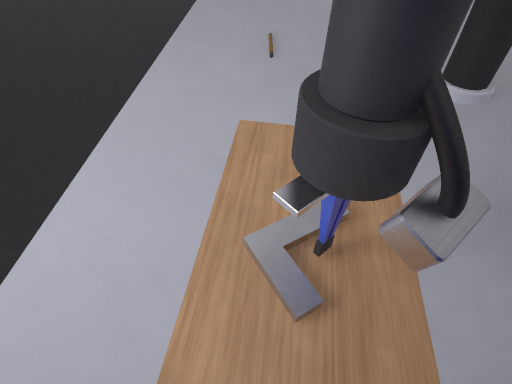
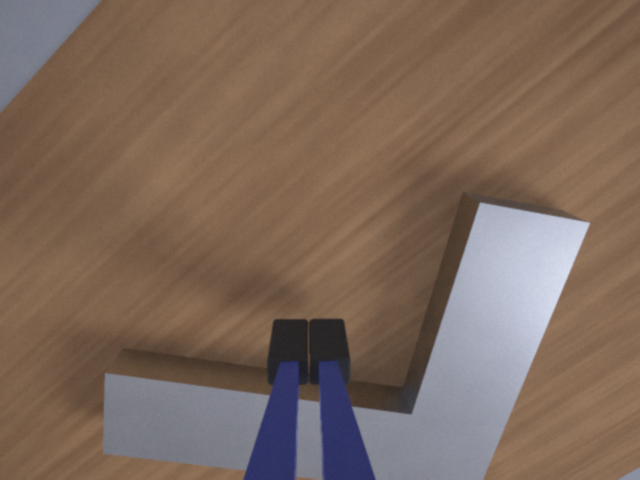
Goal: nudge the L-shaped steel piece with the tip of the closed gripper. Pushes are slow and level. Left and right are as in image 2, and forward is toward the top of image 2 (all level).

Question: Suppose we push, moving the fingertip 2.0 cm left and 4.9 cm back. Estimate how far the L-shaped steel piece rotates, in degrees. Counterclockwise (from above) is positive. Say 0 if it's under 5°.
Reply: 26
